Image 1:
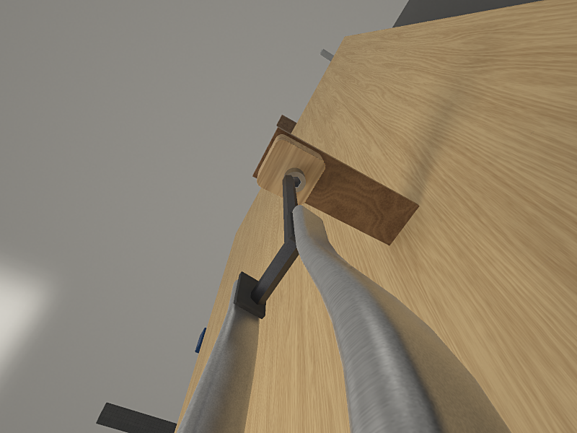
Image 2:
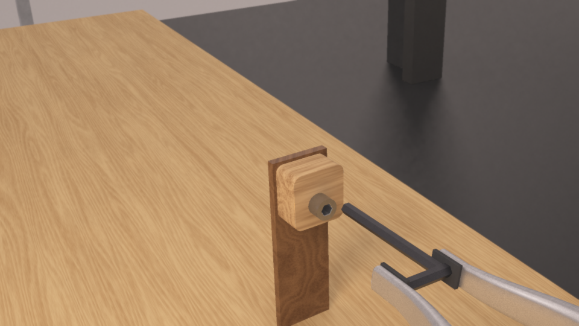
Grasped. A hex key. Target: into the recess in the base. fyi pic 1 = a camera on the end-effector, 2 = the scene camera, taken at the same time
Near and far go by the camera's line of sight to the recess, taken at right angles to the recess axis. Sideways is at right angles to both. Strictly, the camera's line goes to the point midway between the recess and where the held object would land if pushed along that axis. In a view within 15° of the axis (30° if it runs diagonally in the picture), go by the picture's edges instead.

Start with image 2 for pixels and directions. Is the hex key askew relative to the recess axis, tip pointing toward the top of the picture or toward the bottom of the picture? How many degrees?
0 deg

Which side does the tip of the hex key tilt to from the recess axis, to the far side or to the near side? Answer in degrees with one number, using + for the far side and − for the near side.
0

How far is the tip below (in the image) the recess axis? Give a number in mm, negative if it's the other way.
-6.7

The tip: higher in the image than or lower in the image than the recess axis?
higher
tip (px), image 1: [288, 179]
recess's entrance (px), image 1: [295, 182]
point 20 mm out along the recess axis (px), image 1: [296, 193]
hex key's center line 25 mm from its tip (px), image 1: [289, 195]
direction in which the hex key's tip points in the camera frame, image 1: [-0.03, -0.39, 0.92]
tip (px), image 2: [345, 207]
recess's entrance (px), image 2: [327, 209]
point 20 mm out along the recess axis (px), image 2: [348, 225]
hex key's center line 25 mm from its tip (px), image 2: [374, 227]
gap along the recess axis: 13.4 mm
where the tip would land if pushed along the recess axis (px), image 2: [331, 197]
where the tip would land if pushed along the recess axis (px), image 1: [287, 173]
